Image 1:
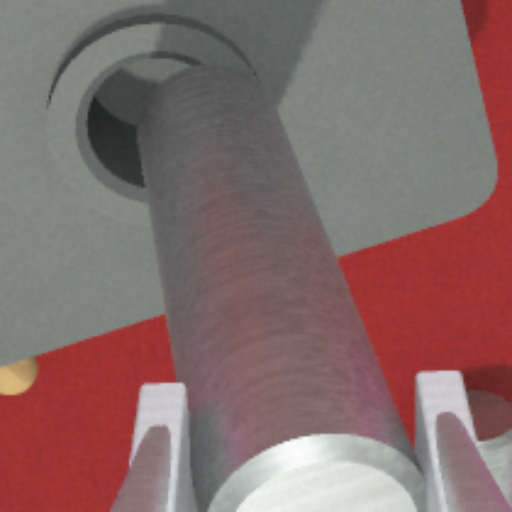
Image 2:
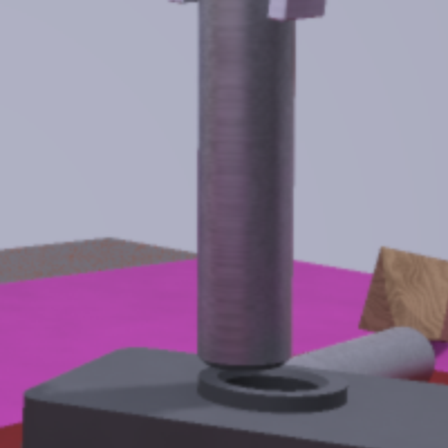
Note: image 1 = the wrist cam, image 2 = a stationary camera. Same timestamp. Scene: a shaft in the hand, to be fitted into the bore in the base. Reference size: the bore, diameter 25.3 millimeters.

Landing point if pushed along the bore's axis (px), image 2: (243, 373)
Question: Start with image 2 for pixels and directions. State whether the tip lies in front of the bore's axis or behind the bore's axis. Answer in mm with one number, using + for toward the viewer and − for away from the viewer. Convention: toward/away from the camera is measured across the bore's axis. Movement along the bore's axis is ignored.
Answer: -3.9
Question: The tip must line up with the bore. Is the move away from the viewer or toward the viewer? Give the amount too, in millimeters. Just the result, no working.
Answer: 3.9 mm toward
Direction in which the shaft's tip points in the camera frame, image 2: [0.03, 0.98, 0.18]
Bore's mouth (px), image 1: (159, 130)
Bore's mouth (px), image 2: (272, 378)
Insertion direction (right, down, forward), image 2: [-0.02, 0.98, 0.18]
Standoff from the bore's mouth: 3.1 mm
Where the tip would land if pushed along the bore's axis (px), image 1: (206, 121)
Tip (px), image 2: (244, 362)
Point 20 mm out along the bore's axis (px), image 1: (164, 181)
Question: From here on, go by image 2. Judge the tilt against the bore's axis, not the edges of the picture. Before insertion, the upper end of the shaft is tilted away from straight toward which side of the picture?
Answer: Left
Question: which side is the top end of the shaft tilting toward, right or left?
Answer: left
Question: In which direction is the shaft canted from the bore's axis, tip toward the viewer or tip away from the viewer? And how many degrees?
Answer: 1 degree away
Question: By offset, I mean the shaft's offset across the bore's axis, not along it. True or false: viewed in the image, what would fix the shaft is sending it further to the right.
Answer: True
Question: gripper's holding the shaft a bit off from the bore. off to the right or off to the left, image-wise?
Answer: to the left
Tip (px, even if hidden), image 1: (208, 128)
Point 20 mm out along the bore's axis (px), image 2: (276, 304)
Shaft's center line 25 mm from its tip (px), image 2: (244, 270)
